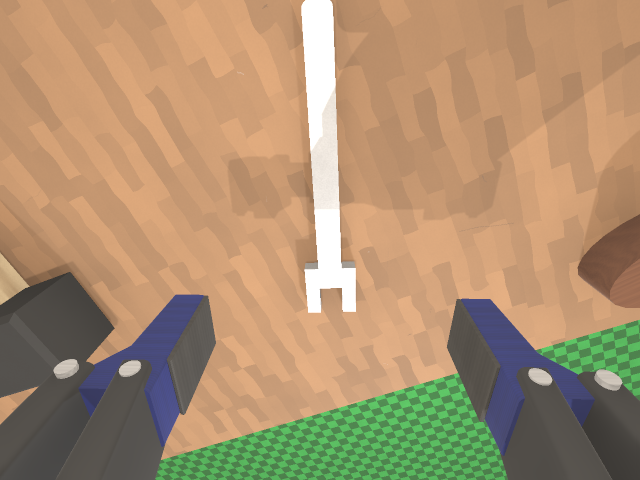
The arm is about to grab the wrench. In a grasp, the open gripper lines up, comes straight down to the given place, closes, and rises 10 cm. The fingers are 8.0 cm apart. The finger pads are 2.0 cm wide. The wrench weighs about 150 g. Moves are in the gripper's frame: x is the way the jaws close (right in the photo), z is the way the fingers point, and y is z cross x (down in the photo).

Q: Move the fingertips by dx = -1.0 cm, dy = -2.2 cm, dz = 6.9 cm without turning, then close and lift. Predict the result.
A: The fingers miss it, and close on air.

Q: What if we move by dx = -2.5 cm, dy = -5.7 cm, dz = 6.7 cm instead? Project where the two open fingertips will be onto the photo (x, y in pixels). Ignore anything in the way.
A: [186, 122] and [364, 122]

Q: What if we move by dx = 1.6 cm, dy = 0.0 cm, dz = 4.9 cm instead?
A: [279, 253] and [450, 255]
